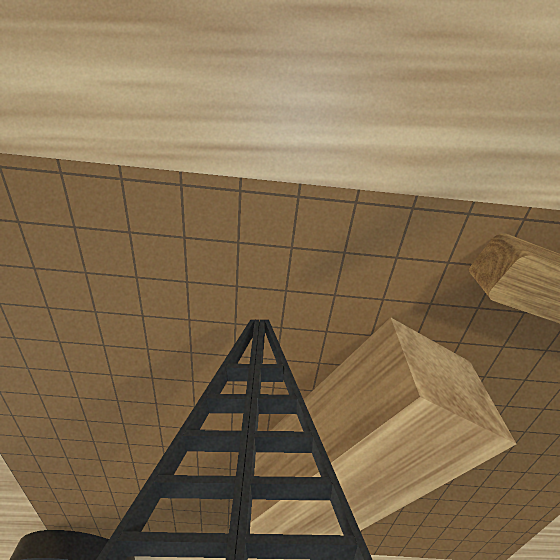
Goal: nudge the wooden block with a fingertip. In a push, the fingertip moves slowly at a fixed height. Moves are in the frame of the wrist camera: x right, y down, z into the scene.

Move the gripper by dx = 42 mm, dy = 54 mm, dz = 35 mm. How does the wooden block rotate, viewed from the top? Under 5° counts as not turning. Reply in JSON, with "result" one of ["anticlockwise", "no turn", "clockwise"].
{"result": "clockwise"}

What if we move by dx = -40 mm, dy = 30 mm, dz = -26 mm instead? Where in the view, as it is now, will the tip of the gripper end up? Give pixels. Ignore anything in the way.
[118, 437]

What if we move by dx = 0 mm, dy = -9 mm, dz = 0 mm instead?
[260, 300]

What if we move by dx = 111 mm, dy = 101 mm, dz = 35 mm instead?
[503, 534]
